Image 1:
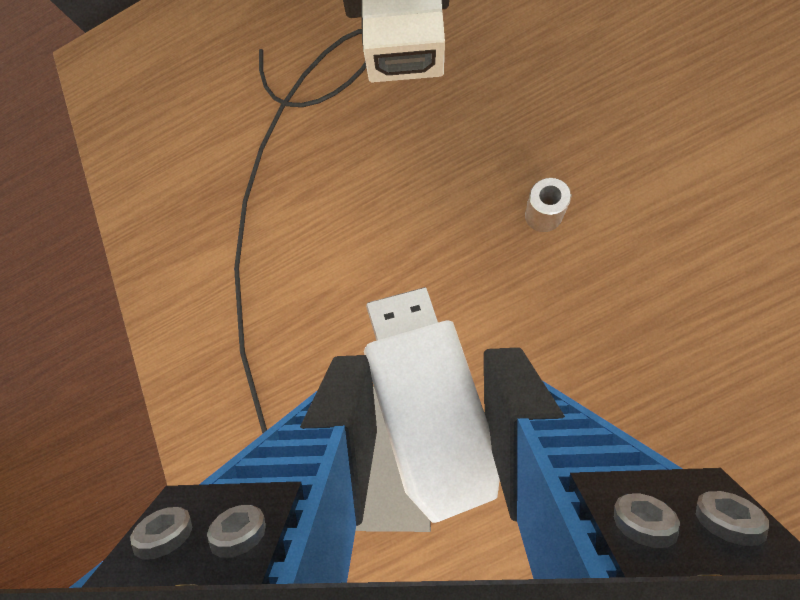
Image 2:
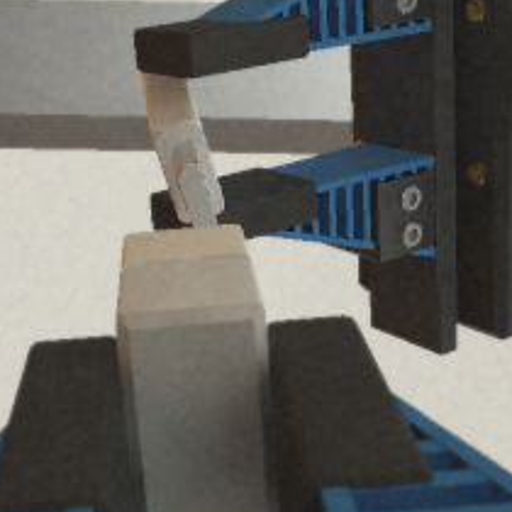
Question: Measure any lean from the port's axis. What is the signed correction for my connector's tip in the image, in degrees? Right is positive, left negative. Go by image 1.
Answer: 15.1°
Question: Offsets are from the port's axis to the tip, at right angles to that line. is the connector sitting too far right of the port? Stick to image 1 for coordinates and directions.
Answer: no
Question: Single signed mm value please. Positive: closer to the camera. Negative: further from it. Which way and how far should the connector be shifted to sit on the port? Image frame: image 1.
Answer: -2.7
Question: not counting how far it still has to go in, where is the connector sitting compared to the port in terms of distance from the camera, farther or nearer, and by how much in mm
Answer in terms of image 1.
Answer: nearer, 2.7 mm
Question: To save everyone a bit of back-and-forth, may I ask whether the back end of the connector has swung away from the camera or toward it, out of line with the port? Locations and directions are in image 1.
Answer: Away
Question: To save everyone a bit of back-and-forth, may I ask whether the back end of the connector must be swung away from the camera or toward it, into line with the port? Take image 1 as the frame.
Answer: Toward
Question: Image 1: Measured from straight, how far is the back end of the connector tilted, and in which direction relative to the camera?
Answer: 3.7°, away from the camera
